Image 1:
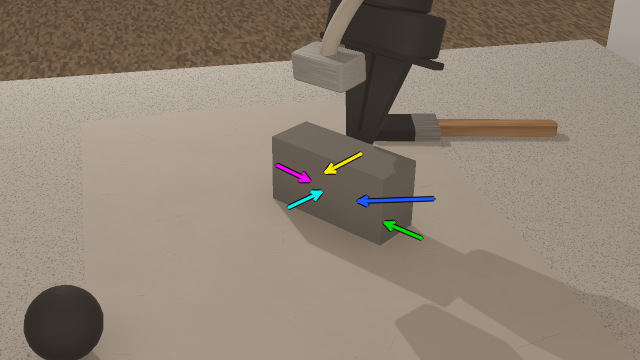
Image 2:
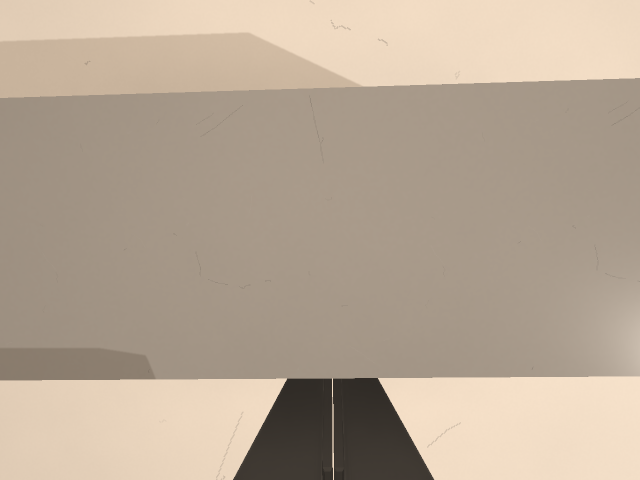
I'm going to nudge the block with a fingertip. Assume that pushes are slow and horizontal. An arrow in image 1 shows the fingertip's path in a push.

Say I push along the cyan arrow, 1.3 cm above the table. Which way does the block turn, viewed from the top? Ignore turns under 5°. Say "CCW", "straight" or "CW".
CW

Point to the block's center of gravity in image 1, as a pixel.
(341, 180)
